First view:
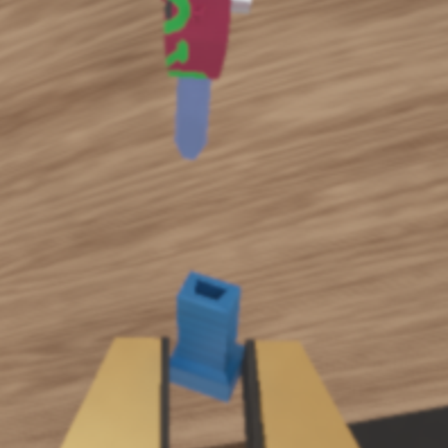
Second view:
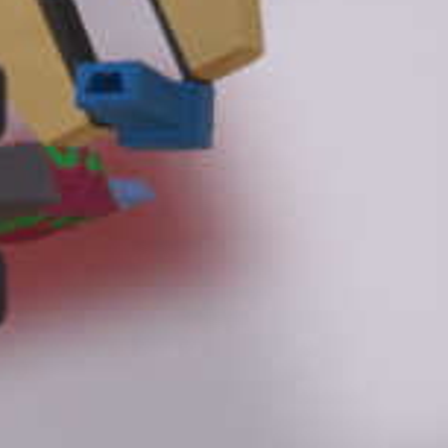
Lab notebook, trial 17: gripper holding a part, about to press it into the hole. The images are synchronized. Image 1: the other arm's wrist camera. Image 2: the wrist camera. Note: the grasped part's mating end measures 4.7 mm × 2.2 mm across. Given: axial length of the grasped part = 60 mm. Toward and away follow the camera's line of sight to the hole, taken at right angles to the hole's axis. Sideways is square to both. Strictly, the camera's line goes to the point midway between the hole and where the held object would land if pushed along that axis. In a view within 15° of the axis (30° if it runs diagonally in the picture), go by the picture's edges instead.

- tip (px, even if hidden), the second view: (139, 195)
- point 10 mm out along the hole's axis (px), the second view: (68, 63)
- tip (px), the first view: (189, 157)
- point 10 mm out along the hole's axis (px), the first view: (209, 243)
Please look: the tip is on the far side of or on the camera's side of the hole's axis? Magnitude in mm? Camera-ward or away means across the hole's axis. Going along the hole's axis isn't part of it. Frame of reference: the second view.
camera's side, 14.7 mm
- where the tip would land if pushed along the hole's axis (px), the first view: (190, 203)
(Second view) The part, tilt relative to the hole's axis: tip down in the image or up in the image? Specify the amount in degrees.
up, 8°
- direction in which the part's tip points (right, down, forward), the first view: [-0.03, 0.63, 0.77]
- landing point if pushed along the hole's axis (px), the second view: (173, 208)
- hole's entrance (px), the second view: (104, 82)
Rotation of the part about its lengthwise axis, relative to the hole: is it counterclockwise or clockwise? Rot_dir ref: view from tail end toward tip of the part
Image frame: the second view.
counterclockwise
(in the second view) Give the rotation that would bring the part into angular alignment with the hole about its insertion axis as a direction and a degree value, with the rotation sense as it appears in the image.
clockwise 19 deg
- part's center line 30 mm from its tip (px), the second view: (4, 195)
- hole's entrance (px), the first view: (208, 290)
